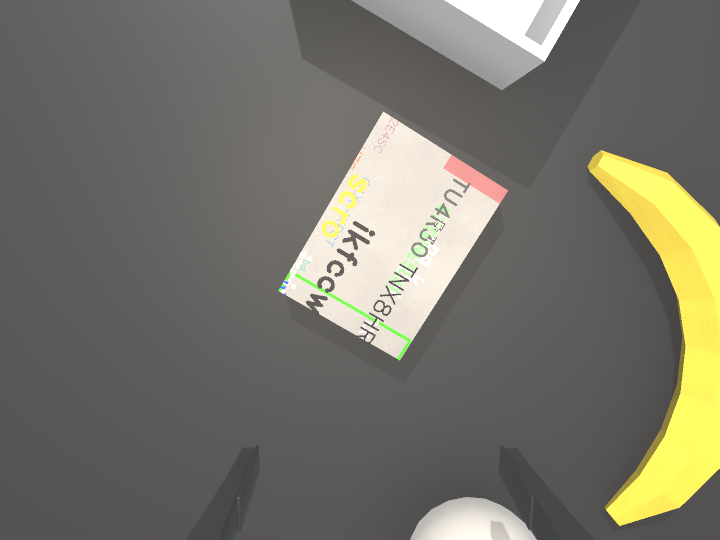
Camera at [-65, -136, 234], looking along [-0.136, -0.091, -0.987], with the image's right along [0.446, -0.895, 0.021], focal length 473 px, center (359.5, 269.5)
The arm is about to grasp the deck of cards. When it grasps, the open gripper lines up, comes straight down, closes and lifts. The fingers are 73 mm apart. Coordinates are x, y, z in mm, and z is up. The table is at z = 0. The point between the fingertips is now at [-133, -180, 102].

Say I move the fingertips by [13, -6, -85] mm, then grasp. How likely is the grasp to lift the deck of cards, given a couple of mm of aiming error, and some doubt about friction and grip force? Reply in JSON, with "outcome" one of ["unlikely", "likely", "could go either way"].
{"outcome": "unlikely"}

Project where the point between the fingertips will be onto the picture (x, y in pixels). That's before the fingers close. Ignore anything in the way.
[392, 342]

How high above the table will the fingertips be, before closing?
17 mm

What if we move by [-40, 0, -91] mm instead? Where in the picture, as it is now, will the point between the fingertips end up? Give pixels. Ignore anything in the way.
[332, 425]

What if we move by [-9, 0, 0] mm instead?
[367, 482]
